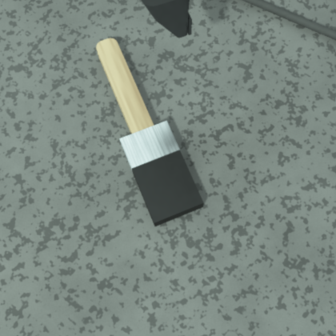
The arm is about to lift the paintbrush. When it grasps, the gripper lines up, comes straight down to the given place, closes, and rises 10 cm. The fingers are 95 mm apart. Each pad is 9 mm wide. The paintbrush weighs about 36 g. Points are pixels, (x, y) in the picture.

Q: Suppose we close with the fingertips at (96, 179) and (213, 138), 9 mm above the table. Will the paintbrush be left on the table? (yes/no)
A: no
